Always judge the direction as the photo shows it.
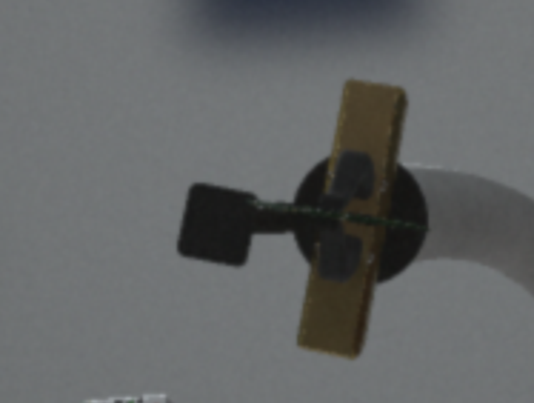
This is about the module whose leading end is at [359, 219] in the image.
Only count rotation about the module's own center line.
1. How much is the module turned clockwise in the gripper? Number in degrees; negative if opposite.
-2
